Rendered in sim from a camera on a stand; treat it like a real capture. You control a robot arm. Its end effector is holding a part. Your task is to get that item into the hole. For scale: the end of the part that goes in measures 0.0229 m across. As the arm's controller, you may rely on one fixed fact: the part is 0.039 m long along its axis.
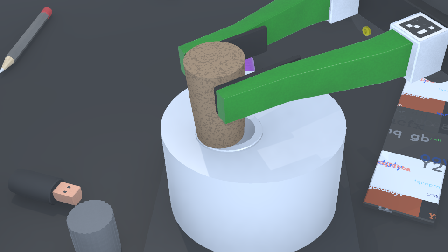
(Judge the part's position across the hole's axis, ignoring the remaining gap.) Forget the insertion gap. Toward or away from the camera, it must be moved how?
Away from the camera
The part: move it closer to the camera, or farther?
Farther
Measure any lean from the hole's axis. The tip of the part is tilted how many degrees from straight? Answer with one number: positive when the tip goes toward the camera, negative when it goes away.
-6°
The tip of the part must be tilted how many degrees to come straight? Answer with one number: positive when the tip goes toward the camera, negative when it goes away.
+6°
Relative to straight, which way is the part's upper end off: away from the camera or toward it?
Its upper end is off toward the camera.
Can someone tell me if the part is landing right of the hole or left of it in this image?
It's landing left of it.
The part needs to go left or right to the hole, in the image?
Right
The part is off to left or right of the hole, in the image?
Left
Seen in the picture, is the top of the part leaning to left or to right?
left
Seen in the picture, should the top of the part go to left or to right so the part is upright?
right
